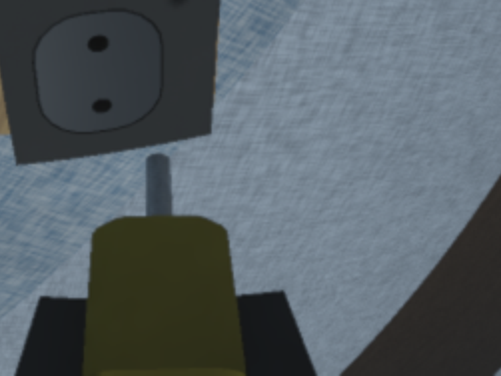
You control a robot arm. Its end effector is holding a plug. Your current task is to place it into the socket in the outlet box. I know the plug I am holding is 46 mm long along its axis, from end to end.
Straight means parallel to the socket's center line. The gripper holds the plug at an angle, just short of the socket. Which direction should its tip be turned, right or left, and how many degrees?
Left, 15 degrees

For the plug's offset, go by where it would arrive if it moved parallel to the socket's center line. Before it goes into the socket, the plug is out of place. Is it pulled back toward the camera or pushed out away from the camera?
Pushed out

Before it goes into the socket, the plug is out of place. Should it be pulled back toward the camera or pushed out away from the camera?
Pulled back

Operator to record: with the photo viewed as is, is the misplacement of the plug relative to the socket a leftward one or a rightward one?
Rightward
